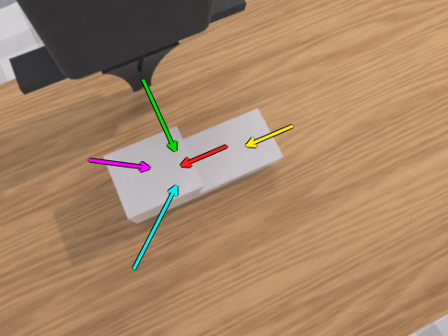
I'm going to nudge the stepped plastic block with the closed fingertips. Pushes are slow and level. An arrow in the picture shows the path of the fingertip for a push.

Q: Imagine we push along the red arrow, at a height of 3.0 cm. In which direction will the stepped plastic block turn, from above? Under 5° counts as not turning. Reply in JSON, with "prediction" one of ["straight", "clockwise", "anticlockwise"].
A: {"prediction": "straight"}
